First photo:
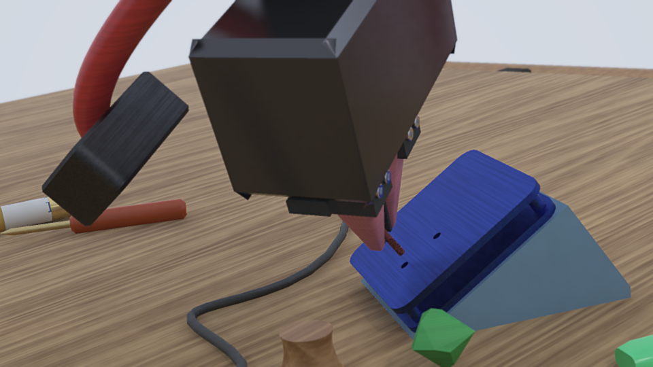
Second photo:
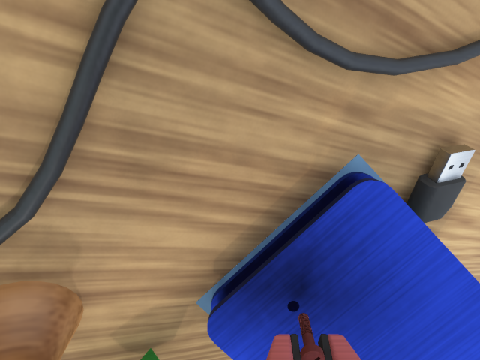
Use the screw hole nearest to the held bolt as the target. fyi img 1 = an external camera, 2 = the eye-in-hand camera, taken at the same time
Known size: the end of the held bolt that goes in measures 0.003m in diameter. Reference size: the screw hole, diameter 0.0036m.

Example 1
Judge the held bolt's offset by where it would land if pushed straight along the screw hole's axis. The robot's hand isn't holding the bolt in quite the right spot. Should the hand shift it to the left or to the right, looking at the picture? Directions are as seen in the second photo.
It should shift it to the left.
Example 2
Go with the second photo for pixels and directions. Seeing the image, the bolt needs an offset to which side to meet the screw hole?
The left
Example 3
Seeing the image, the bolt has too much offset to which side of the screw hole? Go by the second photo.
The right
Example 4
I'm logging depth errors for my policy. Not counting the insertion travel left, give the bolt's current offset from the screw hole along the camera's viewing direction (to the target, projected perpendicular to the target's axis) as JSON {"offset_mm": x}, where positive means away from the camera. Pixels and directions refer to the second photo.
{"offset_mm": 1.5}
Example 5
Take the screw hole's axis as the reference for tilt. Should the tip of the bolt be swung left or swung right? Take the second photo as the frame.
It should be swung left.
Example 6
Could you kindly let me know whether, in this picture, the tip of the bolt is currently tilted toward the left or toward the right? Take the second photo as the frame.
The tip is tilted toward the right.
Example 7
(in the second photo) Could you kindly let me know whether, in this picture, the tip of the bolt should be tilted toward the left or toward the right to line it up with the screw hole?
The tip should be tilted toward the left.
